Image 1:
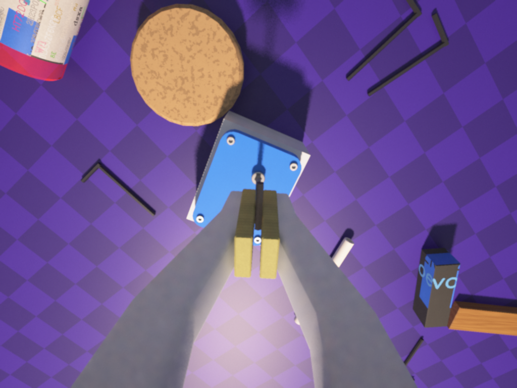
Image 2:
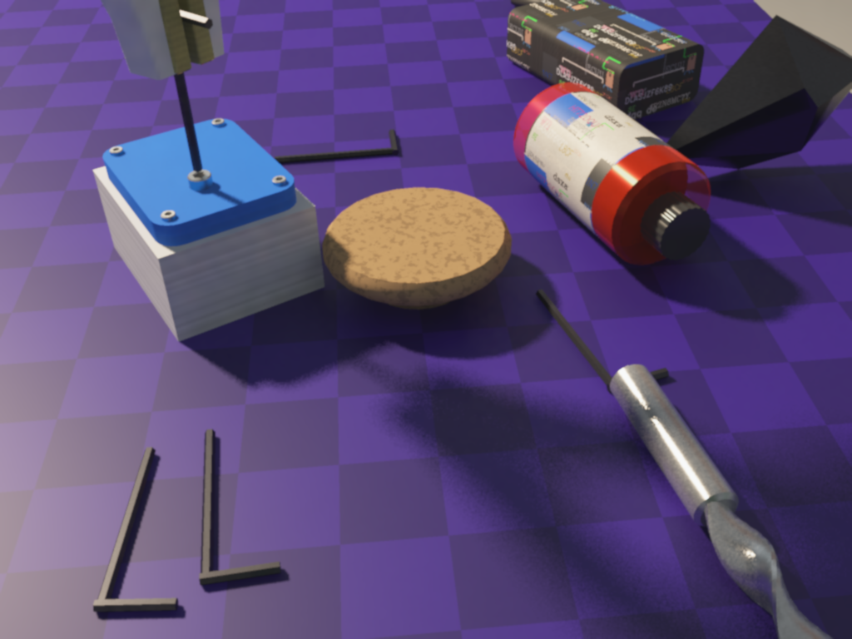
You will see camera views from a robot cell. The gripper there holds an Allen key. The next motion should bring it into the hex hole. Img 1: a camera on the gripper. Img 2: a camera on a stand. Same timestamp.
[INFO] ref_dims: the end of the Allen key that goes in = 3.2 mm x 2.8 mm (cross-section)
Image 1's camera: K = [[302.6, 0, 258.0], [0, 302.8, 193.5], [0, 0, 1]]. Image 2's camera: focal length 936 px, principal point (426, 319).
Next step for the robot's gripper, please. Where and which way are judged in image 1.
Roll the Allen key 20 degrees clockwise, as seen from its back end. Then slide it straight in.
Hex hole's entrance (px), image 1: (258, 179)
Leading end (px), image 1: (258, 180)
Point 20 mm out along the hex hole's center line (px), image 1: (258, 192)
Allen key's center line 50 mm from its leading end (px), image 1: (258, 221)
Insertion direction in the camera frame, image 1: [0.00, -0.39, 0.92]
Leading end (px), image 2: (198, 170)
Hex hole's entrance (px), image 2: (199, 174)
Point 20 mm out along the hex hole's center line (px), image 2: (188, 119)
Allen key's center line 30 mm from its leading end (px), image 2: (180, 84)
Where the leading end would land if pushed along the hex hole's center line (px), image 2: (199, 174)
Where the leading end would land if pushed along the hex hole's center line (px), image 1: (258, 179)
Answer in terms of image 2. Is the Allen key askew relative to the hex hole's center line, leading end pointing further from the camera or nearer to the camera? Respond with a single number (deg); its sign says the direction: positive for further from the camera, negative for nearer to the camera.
0
